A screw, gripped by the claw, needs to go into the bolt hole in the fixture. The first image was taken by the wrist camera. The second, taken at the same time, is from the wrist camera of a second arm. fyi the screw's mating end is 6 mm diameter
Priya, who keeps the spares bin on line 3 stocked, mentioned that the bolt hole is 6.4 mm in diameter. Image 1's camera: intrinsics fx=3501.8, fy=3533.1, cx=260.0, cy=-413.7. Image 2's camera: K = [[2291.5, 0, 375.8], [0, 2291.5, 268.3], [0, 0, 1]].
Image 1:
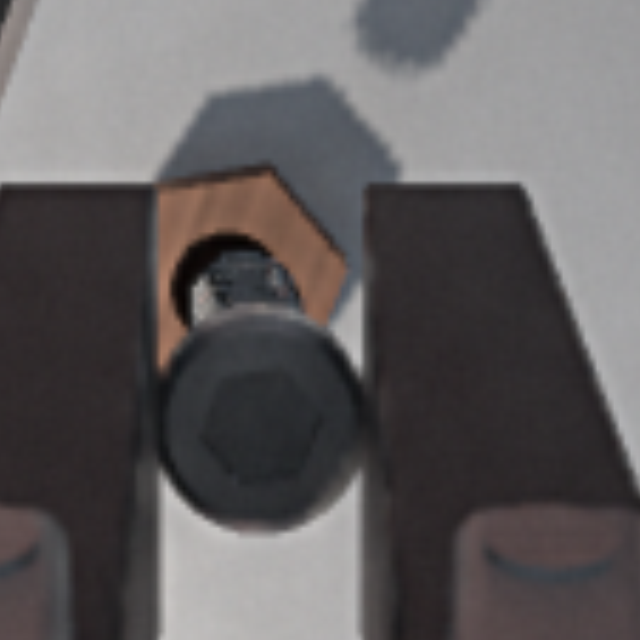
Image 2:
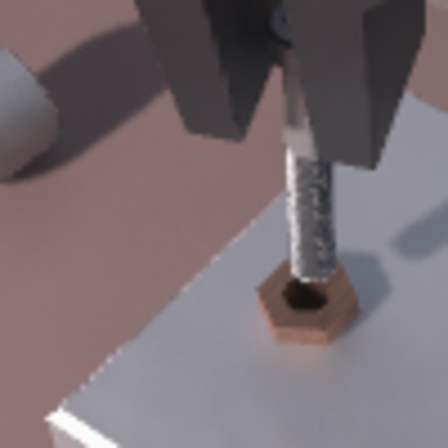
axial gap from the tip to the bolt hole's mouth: 5.4 mm
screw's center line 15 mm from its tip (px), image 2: x=310, y=182
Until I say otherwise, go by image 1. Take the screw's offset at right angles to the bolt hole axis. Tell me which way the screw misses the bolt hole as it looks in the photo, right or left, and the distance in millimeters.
Right, 1.1 millimeters
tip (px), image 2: x=312, y=266
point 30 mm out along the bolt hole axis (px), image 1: x=221, y=435
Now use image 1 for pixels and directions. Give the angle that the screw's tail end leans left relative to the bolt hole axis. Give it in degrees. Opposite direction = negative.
-1
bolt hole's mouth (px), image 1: x=227, y=288
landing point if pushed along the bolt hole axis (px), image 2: x=315, y=292
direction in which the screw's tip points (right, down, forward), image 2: [0.00, 0.71, 0.71]
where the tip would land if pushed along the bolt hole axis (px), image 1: x=247, y=281
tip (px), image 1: x=246, y=304
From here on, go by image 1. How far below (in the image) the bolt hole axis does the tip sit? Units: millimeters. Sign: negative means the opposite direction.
-0.4
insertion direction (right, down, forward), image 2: [0.05, 0.63, 0.77]
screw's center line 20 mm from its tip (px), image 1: x=252, y=357
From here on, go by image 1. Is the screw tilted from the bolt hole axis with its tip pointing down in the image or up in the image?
down
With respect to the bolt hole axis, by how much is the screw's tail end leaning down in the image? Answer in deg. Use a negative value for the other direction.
-6
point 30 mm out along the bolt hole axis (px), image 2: x=288, y=139
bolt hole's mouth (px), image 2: x=307, y=293
